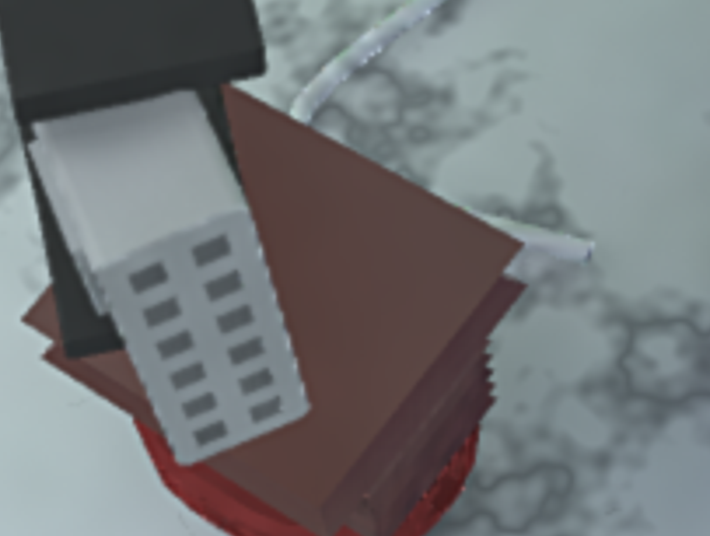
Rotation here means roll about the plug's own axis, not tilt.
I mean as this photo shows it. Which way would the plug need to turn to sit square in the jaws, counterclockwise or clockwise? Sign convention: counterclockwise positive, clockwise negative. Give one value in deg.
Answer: -7
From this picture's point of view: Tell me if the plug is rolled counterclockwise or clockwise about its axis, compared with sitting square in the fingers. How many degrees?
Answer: counterclockwise, 7 degrees
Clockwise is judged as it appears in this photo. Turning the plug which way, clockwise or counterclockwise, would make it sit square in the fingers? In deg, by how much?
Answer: clockwise, 7 degrees
